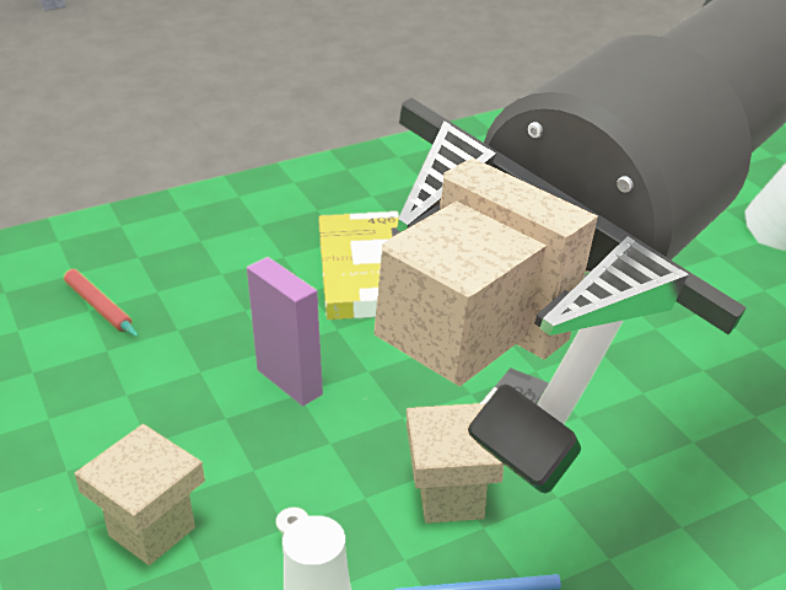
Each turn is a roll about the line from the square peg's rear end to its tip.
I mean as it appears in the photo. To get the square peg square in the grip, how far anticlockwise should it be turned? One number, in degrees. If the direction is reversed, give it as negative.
-9
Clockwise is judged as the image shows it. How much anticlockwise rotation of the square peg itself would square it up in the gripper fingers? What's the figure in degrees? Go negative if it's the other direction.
-9
